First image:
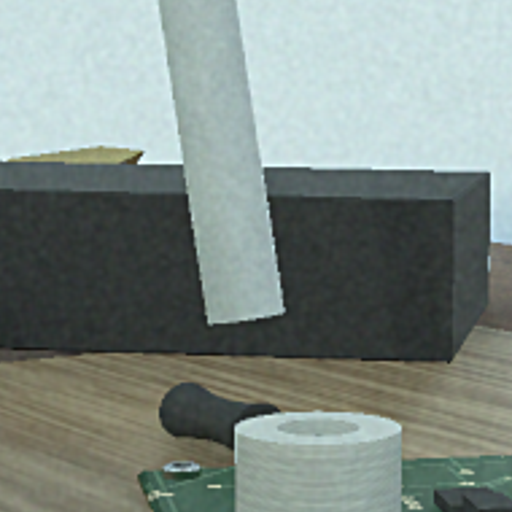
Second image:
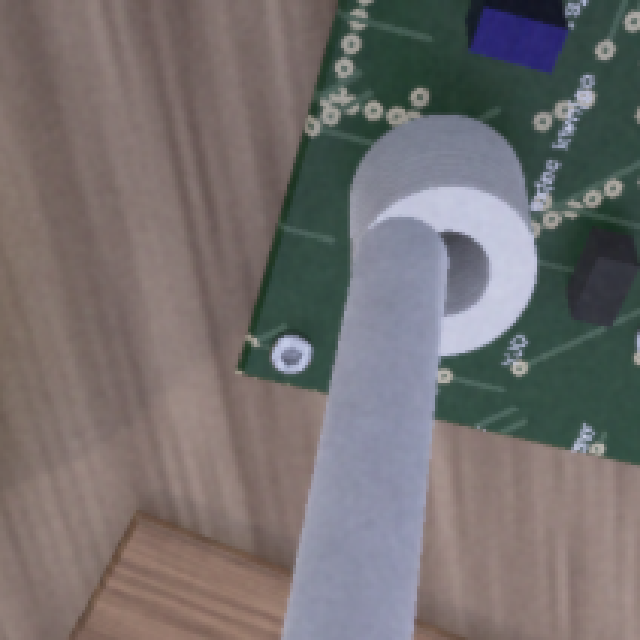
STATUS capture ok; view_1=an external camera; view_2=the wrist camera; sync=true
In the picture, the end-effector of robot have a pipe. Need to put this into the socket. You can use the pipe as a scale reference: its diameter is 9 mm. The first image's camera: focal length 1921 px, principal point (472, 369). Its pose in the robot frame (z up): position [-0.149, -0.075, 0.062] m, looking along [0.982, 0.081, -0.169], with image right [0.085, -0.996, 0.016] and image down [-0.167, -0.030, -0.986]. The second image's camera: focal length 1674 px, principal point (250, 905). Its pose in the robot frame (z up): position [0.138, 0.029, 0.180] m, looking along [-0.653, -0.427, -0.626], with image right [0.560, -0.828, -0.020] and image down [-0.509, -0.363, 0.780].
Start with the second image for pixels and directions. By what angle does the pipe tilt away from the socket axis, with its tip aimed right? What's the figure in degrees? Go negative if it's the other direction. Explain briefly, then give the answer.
Tip at (401, 263)
50 mm back along its center line: (362, 532)
If it were straight, that would be at (424, 607)
The difference has a component of 53.6 px left
At about 13.05 px/mm, that's 53.6 / 13.05 = 4.1 mm
Its tail end leans asin(4.1 / 50) = 5° that way, so its tip points right
=> 5

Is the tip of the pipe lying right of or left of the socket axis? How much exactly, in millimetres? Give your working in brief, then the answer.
Tip at (401, 263), socket at (444, 275)
Gap along the axis ≈ 12.1 mm
Pushed straight in, it lands at (396, 199)
Its miss has a component of 41.1 px left
Scale that way ≈ 9.76 px/mm
Offset = 41.1 / 9.76 = 4.2 mm
=> Left, 4.2 mm

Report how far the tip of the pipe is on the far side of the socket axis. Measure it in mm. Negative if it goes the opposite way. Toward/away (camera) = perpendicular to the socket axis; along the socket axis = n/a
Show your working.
The second image: tip at (401, 263), socket at (444, 275)
The first image: tip at (246, 317), socket at (318, 427)
Let g be the gap along the axis, d the offset away from the second image's camera, and s the offset to the right in the second image
s ≈ -4.2 mm
In the second image it looks -1.6 mm out along the axis: 0.51 g + 0.86 d + 0.02 s = -1.6
In the first image it looks 12.9 mm out along the axis: 0.98 g - 0.17 d + 0.11 s = 12.9
Solving: g = 12.1 mm, d = -8.9 mm
=> -8.9

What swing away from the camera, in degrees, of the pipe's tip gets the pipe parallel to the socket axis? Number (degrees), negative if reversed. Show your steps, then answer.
Tip at (401, 263)
50 mm back along its center line: (362, 532)
If it were straight, that would be at (424, 607)
The difference has a component of 75.2 px toward the camera
At about 10.12 px/mm, that's 75.2 / 10.12 = 7.4 mm
Its tail end leans asin(7.4 / 50) = 9° that way, so its tip points away from the camera
=> -9
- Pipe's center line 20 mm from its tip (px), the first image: (220, 148)
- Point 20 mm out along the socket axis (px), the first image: (319, 256)
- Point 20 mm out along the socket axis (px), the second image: (455, 386)
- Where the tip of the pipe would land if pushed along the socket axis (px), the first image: (246, 418)

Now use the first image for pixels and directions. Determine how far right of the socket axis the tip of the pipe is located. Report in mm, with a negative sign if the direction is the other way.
-8.4

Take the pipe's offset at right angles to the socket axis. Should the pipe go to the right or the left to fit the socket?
It should go to the right.
